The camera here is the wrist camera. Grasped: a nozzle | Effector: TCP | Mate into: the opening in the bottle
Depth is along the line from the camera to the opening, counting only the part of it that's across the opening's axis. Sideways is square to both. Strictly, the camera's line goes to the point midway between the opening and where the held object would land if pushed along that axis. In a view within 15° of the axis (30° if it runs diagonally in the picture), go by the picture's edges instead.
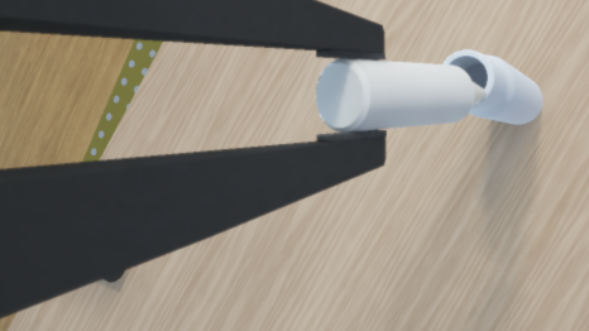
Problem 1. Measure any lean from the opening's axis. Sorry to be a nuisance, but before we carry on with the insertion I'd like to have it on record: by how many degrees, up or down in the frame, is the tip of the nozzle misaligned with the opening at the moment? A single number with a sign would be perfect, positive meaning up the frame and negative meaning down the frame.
+10°

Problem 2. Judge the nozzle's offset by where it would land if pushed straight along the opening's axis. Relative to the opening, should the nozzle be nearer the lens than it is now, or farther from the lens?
Farther

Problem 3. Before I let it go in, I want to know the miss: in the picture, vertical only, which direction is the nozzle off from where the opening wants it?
Down

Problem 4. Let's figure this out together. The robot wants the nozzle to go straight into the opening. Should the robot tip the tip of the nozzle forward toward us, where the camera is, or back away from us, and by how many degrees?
Back away from us, 13 degrees.

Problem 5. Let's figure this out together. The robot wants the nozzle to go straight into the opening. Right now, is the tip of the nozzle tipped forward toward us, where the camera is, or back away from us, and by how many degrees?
Forward toward us, 13 degrees.

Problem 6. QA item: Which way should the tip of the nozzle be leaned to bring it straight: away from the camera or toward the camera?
The tip should be leaned 13° away from the camera.
